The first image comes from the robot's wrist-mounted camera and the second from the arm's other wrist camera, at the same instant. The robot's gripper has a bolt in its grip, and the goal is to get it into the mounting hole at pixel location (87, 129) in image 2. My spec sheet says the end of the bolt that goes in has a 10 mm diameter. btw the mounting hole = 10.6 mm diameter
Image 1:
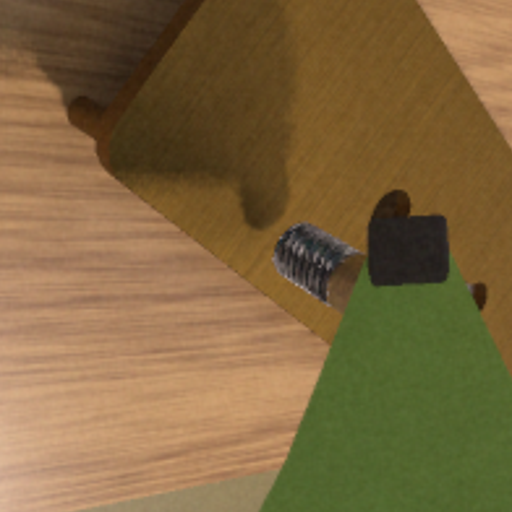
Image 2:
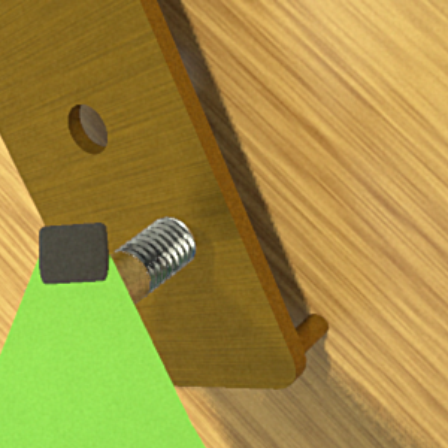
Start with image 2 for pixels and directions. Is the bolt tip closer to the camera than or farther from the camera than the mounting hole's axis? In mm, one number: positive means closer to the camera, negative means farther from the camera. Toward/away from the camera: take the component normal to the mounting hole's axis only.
11.4

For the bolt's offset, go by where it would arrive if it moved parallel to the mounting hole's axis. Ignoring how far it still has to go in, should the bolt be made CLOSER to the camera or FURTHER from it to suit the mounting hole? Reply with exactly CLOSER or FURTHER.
FURTHER

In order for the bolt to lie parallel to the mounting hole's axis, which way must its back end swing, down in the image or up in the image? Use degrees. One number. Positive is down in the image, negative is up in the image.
0

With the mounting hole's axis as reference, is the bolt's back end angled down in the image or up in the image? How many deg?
0 deg
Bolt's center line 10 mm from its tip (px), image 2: (141, 265)
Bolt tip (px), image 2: (175, 239)
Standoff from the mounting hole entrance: 6.6 mm
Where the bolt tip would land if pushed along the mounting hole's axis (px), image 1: (269, 233)
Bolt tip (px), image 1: (294, 248)
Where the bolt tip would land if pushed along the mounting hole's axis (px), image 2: (197, 222)
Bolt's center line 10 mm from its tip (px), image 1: (335, 273)
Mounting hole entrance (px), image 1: (390, 216)

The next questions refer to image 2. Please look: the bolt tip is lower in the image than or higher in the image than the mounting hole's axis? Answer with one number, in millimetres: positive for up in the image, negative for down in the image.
-27.0

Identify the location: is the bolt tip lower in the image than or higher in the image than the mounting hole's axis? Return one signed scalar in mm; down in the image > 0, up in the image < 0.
27.0
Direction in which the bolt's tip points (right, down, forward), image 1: [-0.64, -0.47, 0.61]

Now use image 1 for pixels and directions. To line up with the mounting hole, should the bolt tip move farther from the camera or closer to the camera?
Farther
